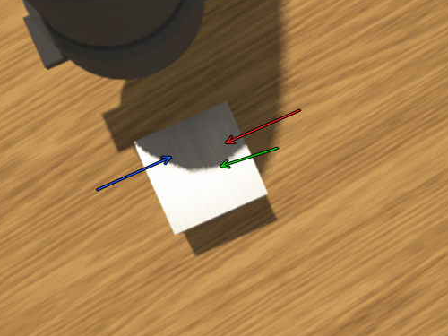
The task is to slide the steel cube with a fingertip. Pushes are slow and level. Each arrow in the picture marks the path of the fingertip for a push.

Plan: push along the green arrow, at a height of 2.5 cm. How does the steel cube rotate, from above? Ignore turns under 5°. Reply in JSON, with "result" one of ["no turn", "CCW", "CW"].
{"result": "no turn"}

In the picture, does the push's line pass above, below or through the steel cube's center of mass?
Through it

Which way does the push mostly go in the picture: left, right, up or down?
left

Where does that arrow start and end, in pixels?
From [277, 148] to [221, 166]
